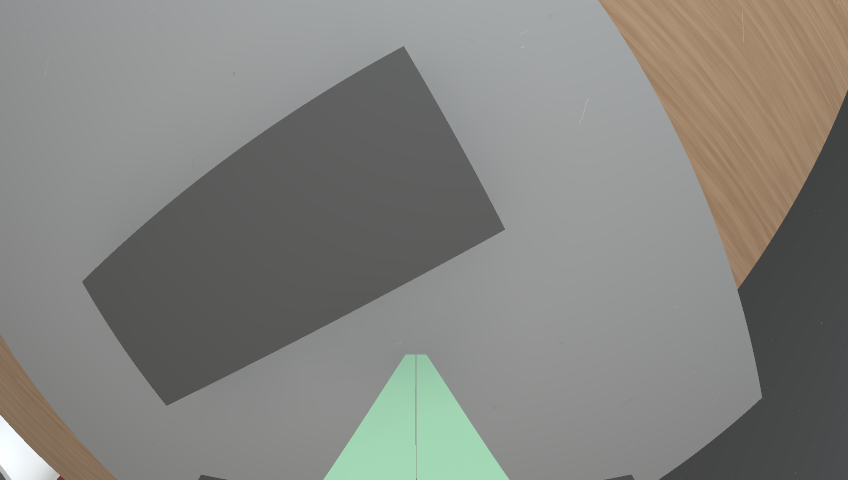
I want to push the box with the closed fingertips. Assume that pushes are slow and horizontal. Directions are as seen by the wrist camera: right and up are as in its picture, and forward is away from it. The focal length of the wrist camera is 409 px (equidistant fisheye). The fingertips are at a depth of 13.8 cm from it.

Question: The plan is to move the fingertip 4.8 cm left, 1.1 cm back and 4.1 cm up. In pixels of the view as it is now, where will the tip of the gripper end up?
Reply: [269, 255]

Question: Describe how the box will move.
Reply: It slides along with almost no turn.
